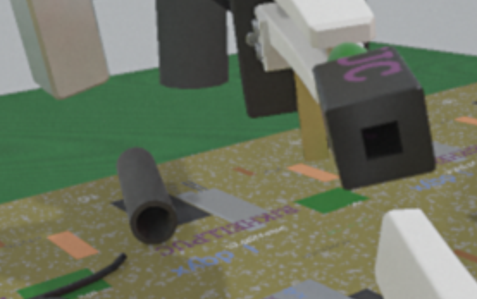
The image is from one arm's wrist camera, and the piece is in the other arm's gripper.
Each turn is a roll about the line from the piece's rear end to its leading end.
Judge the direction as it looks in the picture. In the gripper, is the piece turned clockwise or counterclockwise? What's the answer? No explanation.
Counterclockwise
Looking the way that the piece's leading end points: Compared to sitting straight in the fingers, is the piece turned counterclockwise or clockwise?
Clockwise
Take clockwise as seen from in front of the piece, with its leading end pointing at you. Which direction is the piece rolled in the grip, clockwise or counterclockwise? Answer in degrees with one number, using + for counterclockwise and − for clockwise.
+6
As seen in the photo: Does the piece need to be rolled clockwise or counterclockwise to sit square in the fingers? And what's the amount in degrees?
6° clockwise
